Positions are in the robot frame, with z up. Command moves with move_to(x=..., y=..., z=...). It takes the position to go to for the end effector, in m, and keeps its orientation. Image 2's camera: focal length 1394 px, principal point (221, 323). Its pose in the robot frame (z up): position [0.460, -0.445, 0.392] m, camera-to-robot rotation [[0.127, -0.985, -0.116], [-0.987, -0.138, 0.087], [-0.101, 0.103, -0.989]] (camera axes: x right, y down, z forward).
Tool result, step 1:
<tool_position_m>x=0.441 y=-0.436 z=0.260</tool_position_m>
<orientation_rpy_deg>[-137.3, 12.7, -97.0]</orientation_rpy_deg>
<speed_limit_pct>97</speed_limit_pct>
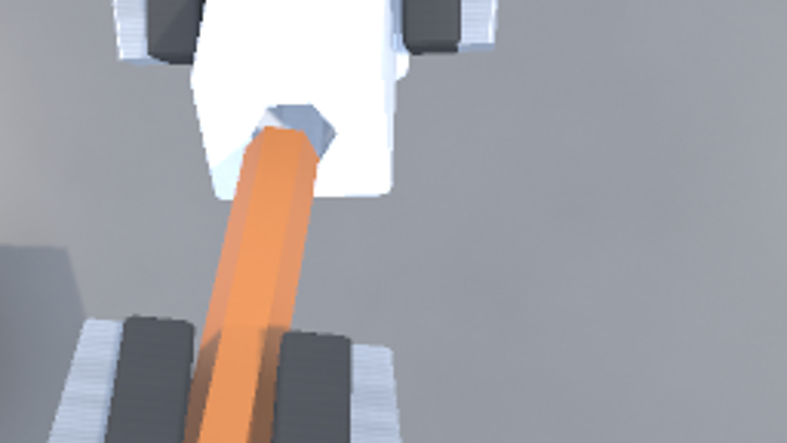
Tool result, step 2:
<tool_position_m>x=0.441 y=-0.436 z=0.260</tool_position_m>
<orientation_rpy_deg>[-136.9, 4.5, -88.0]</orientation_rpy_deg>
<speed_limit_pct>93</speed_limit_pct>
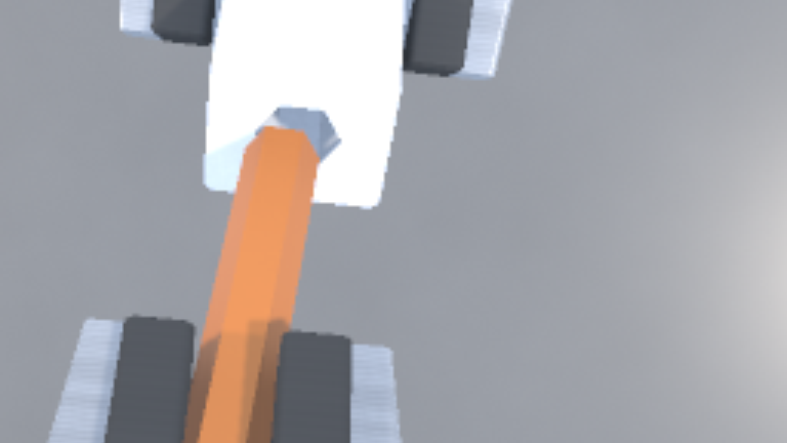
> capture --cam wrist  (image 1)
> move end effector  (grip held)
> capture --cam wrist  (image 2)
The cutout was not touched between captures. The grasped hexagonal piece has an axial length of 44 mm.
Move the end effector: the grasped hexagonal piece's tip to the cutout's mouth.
move_to(x=0.443, y=-0.438, z=0.261)
